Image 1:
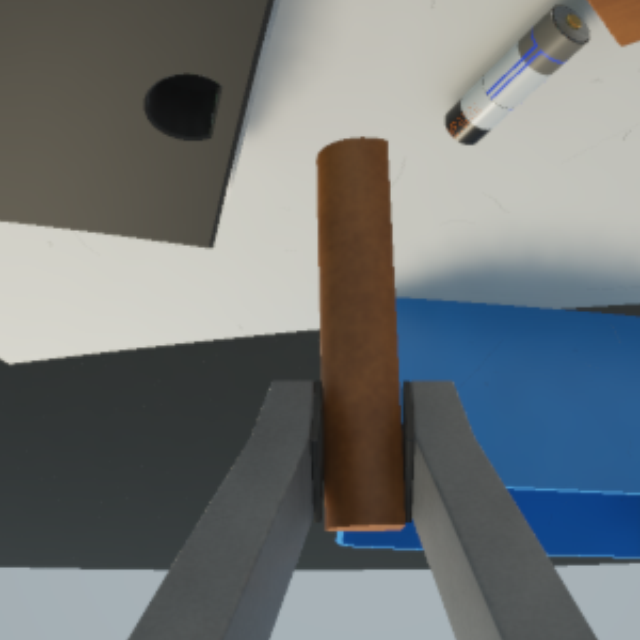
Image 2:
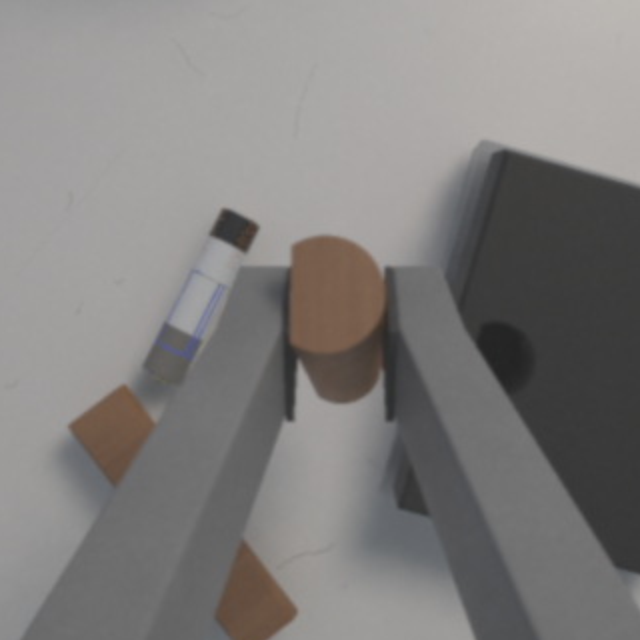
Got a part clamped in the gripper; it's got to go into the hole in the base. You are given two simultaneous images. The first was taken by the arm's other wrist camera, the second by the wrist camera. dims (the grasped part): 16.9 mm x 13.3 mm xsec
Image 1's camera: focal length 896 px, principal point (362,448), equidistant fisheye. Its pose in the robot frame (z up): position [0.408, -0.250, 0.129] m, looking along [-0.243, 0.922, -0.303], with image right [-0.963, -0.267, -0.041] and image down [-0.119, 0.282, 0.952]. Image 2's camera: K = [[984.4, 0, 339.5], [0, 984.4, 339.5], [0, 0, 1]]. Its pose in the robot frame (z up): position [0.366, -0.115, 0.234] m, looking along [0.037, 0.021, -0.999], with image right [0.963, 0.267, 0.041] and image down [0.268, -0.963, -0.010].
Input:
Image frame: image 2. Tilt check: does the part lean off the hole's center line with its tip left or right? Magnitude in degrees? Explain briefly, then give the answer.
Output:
Tip at (341,363)
50 mm back along its center line: (330,319)
If it were straight, that would be at (341,414)
The difference has a component of 11.0 px left
At about 6.29 px/mm, that's 11.0 / 6.29 = 1.7 mm
Its rear end leans asin(1.7 / 50) = 2° that way, so its tip points right
So: right, 2°

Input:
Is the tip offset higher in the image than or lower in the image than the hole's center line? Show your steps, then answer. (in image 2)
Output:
Tip at (341,363), hole at (494,362)
Gap along the axis ≈ 13.5 mm
Pushed straight in, it lands at (341,354)
Its miss has a component of 7.9 px up in the image
Scale that way ≈ 4.44 px/mm
Offset = 7.9 / 4.44 = 1.8 mm
So: higher

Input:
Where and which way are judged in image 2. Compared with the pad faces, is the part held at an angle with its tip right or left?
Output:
right

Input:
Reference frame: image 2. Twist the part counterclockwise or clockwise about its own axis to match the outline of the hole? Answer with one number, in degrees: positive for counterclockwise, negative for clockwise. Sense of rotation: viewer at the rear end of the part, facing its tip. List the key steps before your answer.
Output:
Across its tip, its midline runs from (309,363) to (373,363)
Matched to the hole, that would run from (311,355) to (371,372)
So it's rolled about 16° counterclockwise
So: -16

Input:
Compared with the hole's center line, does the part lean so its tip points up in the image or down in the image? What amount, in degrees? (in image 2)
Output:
down, 17°

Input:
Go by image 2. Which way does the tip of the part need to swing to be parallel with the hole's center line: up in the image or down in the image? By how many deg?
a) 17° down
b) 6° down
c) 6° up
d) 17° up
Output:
d

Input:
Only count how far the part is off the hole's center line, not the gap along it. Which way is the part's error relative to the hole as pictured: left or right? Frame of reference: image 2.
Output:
Left

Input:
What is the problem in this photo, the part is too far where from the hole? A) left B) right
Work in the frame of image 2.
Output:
A
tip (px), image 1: (361,158)
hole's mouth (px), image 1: (189,108)
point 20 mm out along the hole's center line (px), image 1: (176,180)
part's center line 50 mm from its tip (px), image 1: (371,418)
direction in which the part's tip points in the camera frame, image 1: [-0.04, -0.99, 0.15]
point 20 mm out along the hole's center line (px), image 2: (509,377)
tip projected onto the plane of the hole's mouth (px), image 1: (361,110)

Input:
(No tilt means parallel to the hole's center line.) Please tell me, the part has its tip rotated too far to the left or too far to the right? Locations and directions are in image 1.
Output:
Too far to the left.

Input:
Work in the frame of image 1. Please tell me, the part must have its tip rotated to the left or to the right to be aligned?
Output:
To the right.
